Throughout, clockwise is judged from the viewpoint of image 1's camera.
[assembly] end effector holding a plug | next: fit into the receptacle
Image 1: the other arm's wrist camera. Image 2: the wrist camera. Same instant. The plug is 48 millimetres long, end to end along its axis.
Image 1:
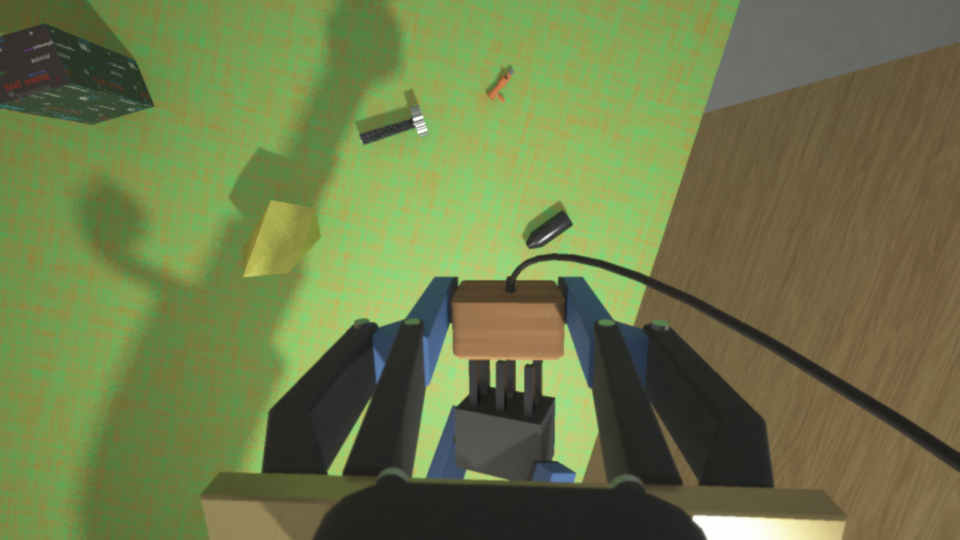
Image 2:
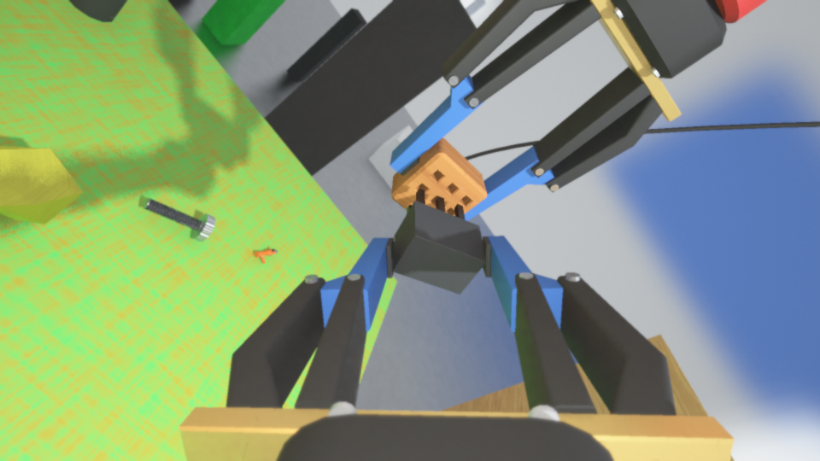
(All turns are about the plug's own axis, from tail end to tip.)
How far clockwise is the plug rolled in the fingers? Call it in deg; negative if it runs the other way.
-29
